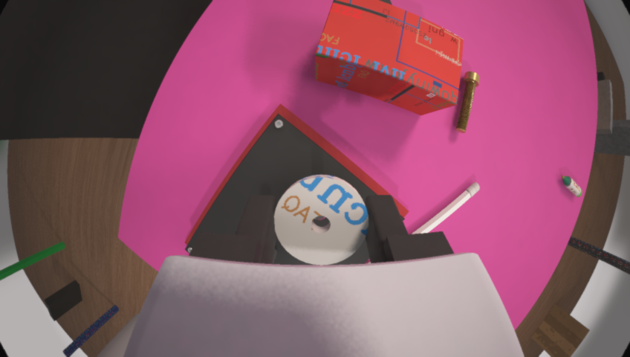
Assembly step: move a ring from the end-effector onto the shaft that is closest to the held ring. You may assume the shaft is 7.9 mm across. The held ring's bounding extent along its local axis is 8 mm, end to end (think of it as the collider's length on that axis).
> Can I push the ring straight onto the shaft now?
No. Swing the ring's back end 3 degrees right and 3 degrees towards the camera, pivoting on its leading end. Shift the ring 1 mm left. Then guide it straight on.

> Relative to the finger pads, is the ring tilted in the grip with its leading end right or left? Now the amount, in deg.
3 degrees right

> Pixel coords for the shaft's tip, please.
(319, 213)

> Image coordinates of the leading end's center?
(321, 218)

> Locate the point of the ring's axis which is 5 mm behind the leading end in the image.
(321, 222)

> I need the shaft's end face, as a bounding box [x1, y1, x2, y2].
[313, 207, 325, 219]

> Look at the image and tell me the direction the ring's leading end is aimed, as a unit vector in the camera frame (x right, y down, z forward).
[0.05, -0.18, 0.98]

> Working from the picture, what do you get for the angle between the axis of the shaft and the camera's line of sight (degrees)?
16

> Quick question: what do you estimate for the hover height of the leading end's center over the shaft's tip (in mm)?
8

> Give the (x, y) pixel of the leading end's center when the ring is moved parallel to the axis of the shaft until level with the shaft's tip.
(321, 214)
